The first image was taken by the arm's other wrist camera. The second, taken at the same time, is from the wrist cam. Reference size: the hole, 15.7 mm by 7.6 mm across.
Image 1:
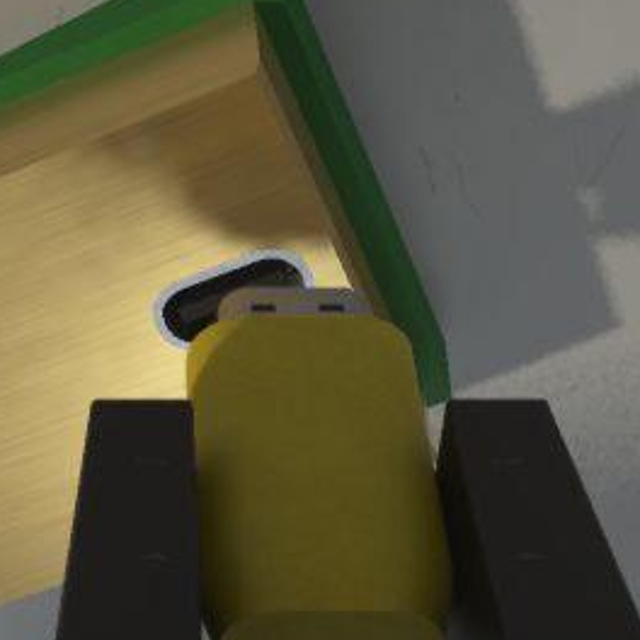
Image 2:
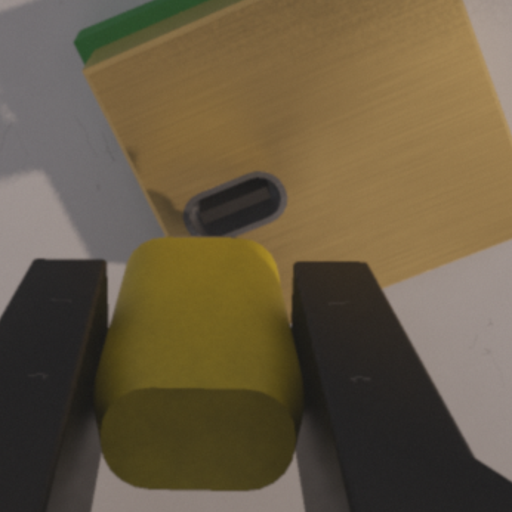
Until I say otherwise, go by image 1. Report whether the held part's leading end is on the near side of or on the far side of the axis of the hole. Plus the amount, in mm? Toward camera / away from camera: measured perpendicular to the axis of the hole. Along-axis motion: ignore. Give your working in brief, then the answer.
Image 1: tip at [292, 311], hole at [233, 301]
Image 2: tip at [201, 257], hole at [235, 207]
Let g be the gap along the axis, d the offset away from image 1's camera, and s the offset to the right in image 1
s ≈ 6.0 mm
In image 1 it looks 1.5 mm out along the axis: 0.57 g + 0.82 d - 0.02 s = 1.5
In image 2 it looks 6.9 mm out along the axis: 0.46 g - 0.89 d + 0.02 s = 6.9
Solving: g = 7.9 mm, d = -3.5 mm
=> 3.5 mm to the near side
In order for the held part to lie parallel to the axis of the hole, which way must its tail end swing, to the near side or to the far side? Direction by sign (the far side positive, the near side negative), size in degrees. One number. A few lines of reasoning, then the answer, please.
Tip at [292, 311]
30 mm back along its center line: [318, 541]
If it were straight, that would be at [318, 512]
The difference has a component of 31.1 px to the far side
At about 8.42 px/mm, that's 31.1 / 8.42 = 3.7 mm
Its tail end leans asin(3.7 / 30) = 7° that way, so its tip points to the near side
=> -7
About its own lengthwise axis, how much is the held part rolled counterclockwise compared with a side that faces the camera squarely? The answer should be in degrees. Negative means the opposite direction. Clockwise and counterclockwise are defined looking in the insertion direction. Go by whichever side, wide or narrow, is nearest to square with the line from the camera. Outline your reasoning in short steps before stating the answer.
Across its tip, its midline runs from [217, 311] to [366, 311]
Square to the camera, that would run from [218, 320] to [367, 302]
So it's rolled about 9° clockwise
=> -9
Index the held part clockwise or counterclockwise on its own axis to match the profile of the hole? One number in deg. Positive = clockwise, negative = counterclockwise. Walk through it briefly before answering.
Across its tip, its midline runs from [217, 311] to [366, 311]
Matched to the hole, that would run from [223, 334] to [363, 288]
So it's rolled about 24° clockwise
=> -24
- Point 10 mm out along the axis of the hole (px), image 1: [237, 357]
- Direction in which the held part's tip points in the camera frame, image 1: [-0.01, -0.71, 0.70]
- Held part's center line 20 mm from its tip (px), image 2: [200, 323]
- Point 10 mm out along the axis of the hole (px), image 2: [238, 238]
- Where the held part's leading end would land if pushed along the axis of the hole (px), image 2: [201, 231]
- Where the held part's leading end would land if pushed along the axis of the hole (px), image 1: [286, 267]
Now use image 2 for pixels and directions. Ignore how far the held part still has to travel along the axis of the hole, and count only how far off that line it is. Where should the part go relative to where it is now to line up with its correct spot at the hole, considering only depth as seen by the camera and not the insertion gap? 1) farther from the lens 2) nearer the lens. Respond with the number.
2
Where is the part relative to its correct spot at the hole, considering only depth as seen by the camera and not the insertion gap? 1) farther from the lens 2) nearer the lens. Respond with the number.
1
